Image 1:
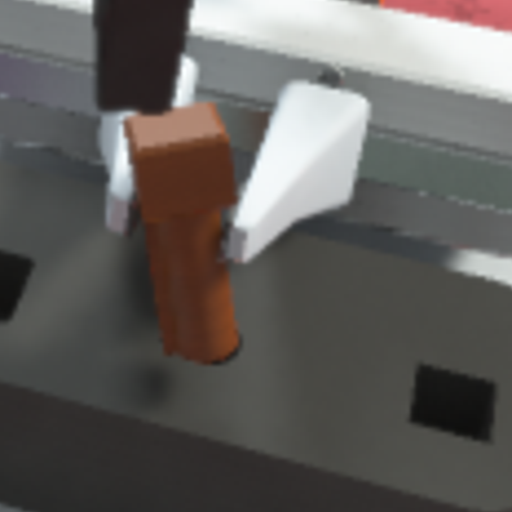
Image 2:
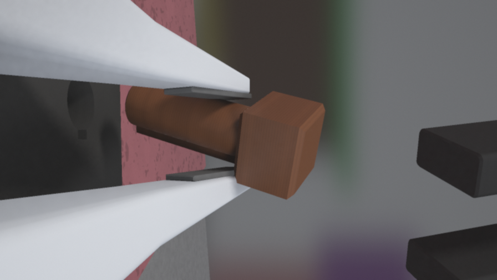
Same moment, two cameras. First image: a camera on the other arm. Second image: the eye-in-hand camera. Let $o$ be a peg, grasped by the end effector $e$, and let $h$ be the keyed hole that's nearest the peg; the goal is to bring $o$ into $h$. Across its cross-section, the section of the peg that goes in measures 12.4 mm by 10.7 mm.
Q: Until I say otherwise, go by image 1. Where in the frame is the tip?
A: [206, 346]

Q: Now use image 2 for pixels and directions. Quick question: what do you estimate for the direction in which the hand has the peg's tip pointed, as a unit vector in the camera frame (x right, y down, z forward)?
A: [-0.90, -0.27, 0.34]

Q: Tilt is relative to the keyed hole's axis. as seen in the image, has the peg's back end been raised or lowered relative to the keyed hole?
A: it's been lowered.

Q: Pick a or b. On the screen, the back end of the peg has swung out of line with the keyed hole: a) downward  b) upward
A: a

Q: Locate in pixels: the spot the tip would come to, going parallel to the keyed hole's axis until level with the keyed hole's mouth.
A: [101, 102]

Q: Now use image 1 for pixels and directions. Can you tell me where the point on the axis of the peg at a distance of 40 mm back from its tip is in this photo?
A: [173, 128]

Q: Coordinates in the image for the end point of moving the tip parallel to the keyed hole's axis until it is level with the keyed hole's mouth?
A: [200, 380]

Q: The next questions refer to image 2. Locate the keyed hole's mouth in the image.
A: [81, 102]

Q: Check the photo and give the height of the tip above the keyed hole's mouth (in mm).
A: 8.8 mm

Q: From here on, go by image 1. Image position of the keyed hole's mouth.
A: [208, 339]

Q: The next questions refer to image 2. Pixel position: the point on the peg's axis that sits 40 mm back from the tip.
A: [307, 150]

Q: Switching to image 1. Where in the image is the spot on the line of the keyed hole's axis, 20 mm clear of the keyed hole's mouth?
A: [220, 259]

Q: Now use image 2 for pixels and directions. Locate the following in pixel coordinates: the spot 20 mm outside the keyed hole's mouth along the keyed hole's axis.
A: [175, 100]

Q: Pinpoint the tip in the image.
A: [138, 101]

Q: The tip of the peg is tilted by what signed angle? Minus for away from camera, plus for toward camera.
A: -15°

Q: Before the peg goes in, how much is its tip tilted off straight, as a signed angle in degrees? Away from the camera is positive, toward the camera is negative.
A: +15°

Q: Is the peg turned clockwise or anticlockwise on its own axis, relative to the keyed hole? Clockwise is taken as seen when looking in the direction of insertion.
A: anticlockwise

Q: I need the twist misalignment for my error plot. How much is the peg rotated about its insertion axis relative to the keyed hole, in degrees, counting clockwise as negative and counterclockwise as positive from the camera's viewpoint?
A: 22°

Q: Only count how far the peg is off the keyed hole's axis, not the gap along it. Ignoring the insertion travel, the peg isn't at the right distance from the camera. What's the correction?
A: Bring it closer to the camera.

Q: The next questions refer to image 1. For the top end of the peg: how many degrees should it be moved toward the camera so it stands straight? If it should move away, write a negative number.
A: +15°

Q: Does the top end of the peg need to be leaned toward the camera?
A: Yes
